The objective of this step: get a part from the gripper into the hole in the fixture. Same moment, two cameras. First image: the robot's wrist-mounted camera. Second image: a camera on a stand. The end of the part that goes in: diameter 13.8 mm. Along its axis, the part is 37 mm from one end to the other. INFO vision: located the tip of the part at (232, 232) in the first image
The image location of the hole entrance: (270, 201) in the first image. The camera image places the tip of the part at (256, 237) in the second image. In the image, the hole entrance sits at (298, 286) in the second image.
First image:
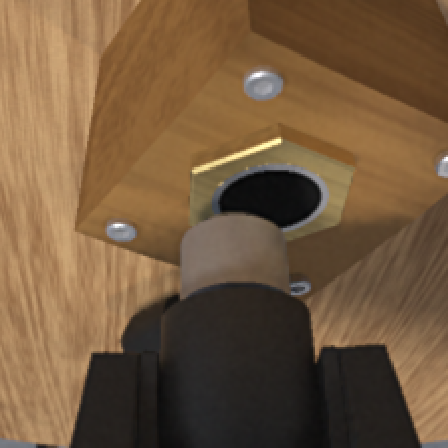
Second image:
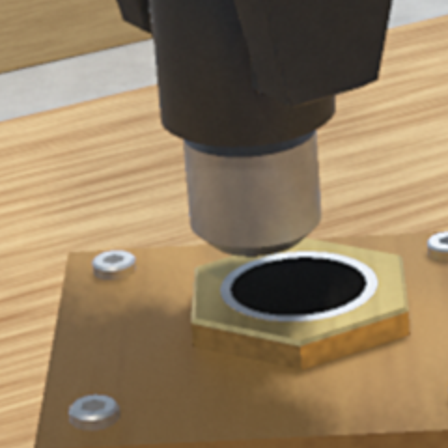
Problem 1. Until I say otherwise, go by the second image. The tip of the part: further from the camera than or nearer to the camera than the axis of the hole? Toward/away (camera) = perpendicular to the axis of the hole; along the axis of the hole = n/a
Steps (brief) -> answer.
The second image: leading end at (256, 237), hole at (298, 286)
The first image: leading end at (232, 232), hole at (270, 201)
Let g be the gap along the axis, d the offset away from the second image's camera, and s the offset to the right in the second image
s ≈ -3.9 mm
In the second image it looks 5.3 mm out along the axis: 0.9 g + 0.44 d = 5.3
In the first image it looks -5.4 mm across the axis (right is positive): -0.79 d + 0.61 s = -5.4
Solving: g = 4.0 mm, d = 3.8 mm
Answer: Further

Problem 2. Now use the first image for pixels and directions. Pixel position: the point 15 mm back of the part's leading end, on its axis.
(236, 329)

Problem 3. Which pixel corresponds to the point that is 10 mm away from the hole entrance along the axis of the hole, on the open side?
(275, 261)

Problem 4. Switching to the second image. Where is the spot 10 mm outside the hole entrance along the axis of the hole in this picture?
(292, 197)

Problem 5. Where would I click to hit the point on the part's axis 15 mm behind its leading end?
(247, 103)

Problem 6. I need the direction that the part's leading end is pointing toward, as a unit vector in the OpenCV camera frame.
[0.08, 0.93, 0.36]

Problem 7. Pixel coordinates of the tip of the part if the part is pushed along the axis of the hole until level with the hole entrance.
(259, 272)

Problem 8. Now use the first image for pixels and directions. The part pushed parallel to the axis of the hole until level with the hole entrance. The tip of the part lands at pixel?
(231, 208)

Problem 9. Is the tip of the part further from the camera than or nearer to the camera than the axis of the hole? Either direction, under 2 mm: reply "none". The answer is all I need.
none

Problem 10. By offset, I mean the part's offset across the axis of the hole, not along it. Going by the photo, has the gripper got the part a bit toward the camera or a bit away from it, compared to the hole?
A bit away from the camera, 1.0 mm.

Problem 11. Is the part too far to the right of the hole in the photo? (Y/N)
N

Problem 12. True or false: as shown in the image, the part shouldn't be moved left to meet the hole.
True
